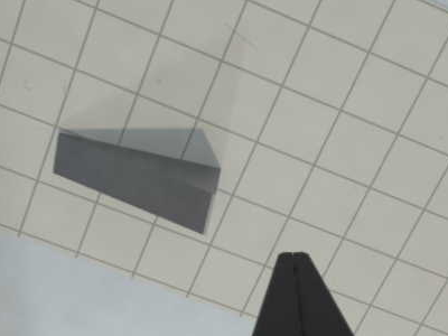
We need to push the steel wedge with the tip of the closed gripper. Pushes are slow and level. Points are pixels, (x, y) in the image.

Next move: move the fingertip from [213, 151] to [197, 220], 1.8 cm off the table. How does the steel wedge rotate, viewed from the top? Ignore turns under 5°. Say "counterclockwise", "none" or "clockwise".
clockwise
